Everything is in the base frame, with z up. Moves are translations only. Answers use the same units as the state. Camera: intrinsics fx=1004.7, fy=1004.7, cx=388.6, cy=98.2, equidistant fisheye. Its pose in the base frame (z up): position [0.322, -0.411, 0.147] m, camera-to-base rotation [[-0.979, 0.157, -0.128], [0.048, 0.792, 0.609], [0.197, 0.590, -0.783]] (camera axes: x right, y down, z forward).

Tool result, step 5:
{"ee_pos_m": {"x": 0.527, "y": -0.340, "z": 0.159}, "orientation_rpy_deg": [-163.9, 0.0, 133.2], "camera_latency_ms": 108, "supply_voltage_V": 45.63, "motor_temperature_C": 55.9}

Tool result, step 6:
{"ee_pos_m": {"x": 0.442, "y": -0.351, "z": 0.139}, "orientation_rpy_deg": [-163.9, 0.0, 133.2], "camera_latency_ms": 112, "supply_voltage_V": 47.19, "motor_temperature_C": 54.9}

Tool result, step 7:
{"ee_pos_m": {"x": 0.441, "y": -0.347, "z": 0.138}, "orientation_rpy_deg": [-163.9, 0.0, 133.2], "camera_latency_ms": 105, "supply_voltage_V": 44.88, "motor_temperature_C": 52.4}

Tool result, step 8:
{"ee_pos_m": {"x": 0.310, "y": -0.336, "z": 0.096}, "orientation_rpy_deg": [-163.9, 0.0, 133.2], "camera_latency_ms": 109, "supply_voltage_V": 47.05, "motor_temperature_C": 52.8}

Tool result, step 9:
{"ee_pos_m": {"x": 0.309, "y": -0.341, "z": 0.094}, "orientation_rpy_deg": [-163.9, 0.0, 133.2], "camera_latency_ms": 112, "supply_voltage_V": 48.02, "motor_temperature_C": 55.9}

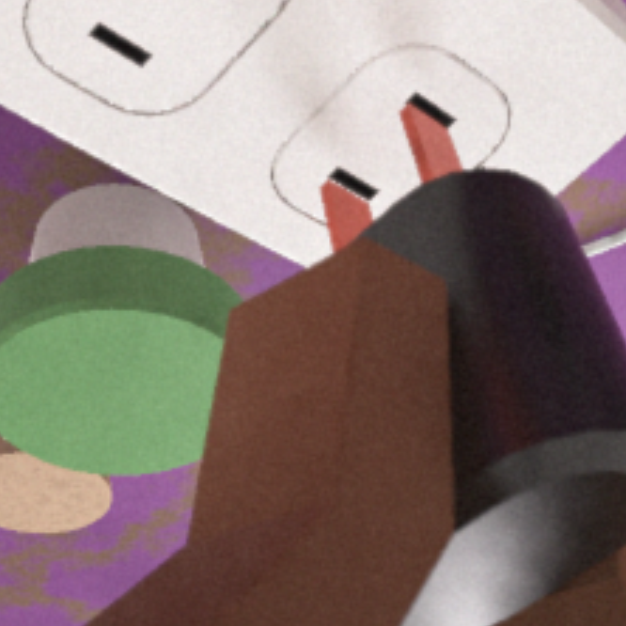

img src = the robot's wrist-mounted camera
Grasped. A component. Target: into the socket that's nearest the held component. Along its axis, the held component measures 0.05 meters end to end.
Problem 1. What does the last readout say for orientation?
[-163.9, 0.0, 133.2]
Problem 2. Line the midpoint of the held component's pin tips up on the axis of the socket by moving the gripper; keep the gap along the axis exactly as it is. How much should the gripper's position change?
{"x": -0.002, "y": 0.001, "z": 0.000}
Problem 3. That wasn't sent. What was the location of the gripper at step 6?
{"x": 0.442, "y": -0.351, "z": 0.139}
